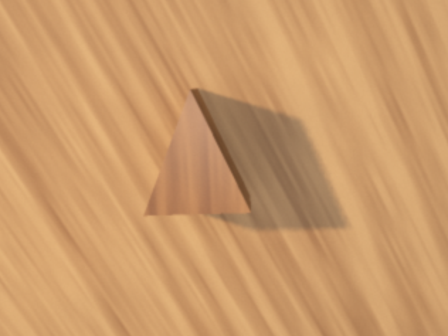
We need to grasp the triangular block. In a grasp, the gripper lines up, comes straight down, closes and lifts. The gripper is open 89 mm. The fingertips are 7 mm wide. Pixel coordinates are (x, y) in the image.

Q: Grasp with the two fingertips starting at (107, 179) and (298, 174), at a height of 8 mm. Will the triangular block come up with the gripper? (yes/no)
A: yes
